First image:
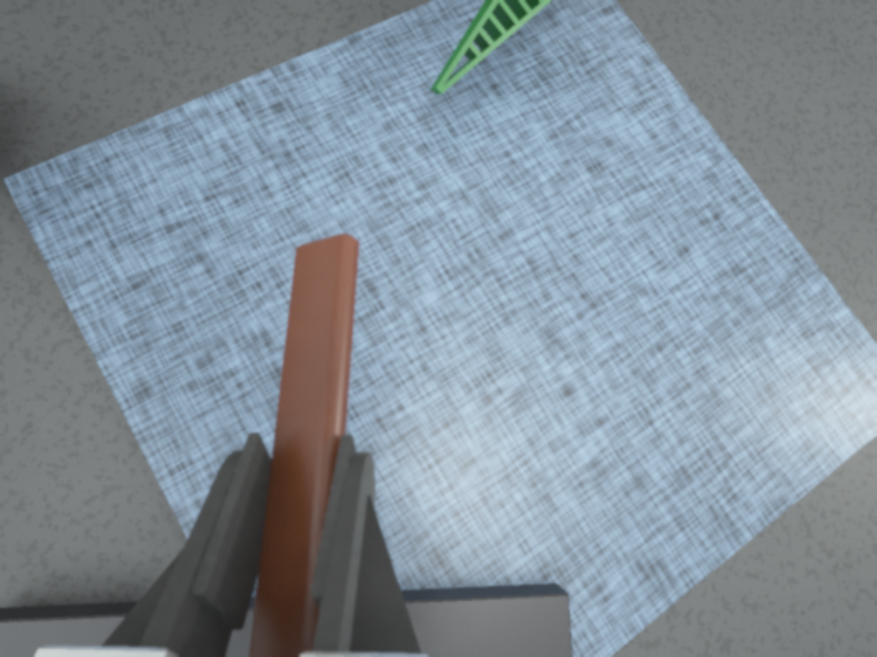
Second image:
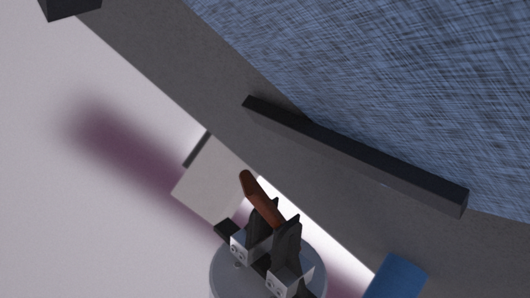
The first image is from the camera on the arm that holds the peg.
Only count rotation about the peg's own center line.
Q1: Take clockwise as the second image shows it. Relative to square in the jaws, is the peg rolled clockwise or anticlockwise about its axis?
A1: clockwise

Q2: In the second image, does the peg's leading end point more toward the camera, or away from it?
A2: toward

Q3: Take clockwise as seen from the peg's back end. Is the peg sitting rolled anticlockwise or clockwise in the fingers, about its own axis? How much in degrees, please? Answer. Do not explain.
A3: 28.3° anticlockwise

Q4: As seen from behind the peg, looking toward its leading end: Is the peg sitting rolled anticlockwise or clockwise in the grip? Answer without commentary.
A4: anticlockwise
